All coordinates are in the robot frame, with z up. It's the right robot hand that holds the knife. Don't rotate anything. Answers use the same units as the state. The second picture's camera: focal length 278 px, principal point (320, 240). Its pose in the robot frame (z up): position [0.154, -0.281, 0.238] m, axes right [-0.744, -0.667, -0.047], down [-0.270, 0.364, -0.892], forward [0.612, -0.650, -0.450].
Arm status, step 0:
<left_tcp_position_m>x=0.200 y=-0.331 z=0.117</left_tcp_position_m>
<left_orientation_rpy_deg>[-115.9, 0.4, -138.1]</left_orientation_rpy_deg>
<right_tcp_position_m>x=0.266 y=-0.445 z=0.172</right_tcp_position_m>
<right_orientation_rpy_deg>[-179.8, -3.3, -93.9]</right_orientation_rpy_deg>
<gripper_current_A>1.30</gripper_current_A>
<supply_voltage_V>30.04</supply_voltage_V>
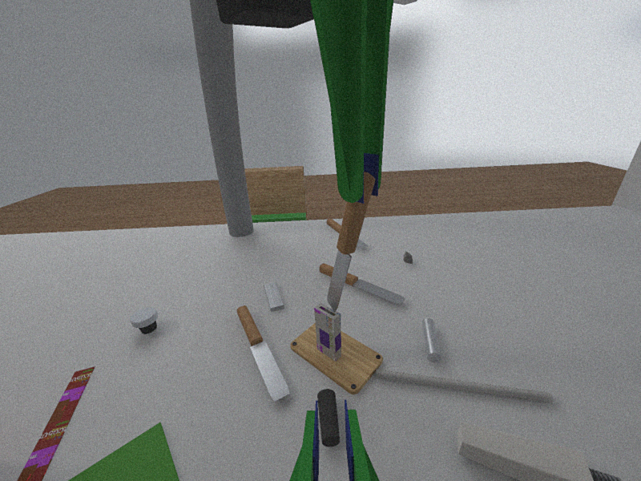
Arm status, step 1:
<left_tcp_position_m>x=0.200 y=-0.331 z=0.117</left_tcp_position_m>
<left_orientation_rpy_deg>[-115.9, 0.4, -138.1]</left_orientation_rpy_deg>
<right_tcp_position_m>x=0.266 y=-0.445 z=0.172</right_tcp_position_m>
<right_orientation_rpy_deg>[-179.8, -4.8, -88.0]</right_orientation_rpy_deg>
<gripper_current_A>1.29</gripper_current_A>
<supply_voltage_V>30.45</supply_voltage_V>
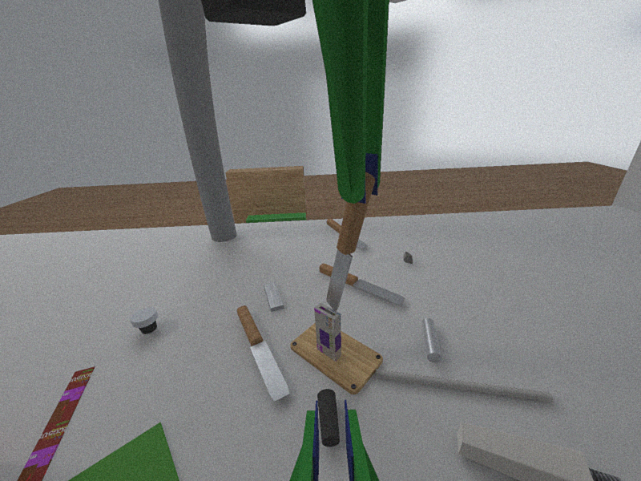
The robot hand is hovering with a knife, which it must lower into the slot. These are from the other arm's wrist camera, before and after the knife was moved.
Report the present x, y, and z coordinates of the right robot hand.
x=0.266 y=-0.445 z=0.172
